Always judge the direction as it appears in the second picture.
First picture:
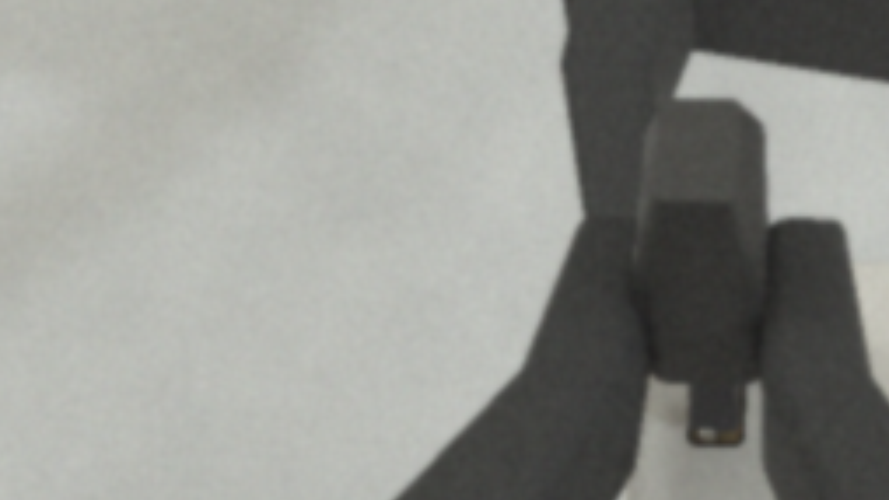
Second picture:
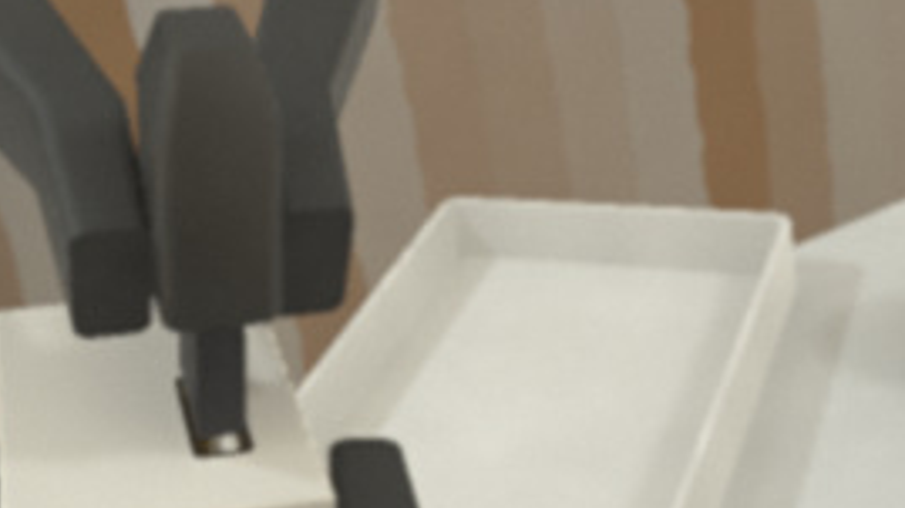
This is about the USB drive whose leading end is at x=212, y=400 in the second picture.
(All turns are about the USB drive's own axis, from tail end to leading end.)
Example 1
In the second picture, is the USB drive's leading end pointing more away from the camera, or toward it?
Away
